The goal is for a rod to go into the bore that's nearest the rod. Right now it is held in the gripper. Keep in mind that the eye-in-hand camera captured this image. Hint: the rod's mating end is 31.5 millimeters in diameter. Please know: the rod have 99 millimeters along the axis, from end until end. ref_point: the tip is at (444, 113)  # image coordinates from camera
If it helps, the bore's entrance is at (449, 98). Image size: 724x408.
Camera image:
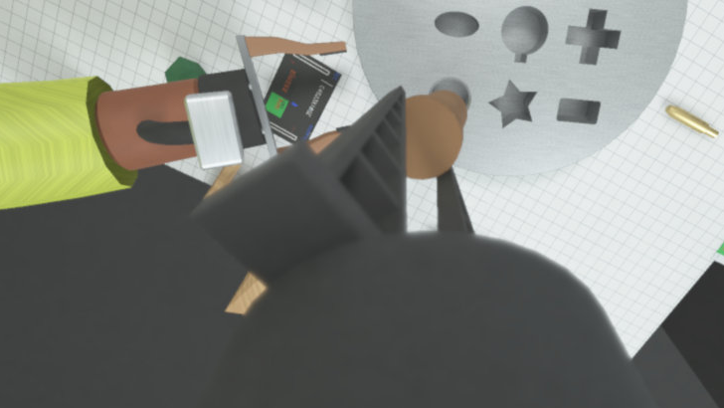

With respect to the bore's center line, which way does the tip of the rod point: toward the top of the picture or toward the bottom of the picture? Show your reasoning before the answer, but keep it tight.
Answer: Tip at (444, 113)
50 mm back along its center line: (434, 123)
If it were straight, that would be at (441, 130)
The difference has a component of 6.7 px toward the top of the picture
At about 1.79 px/mm, that's 6.7 / 1.79 = 3.7 mm
Its back end leans asin(3.7 / 50) = 4° that way, so its tip points toward the bottom of the picture
Answer: Down

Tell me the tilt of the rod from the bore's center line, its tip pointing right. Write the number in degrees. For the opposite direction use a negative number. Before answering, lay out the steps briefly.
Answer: Tip at (444, 113)
50 mm back along its center line: (434, 123)
If it were straight, that would be at (441, 130)
The difference has a component of 7.0 px left
At about 1.82 px/mm, that's 7.0 / 1.82 = 3.8 mm
Its back end leans asin(3.8 / 50) = 4° that way, so its tip points right
Answer: 4

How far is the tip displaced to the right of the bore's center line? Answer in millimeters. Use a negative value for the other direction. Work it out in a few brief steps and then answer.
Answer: Tip at (444, 113), bore at (449, 98)
Gap along the axis ≈ 71.5 mm
Pushed straight in, it lands at (446, 97)
Its miss has a component of 2.8 px left
Scale that way ≈ 1.18 px/mm
Offset = 2.8 / 1.18 = 2.4 mm
Answer: -2.4
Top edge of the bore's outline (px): (449, 79)
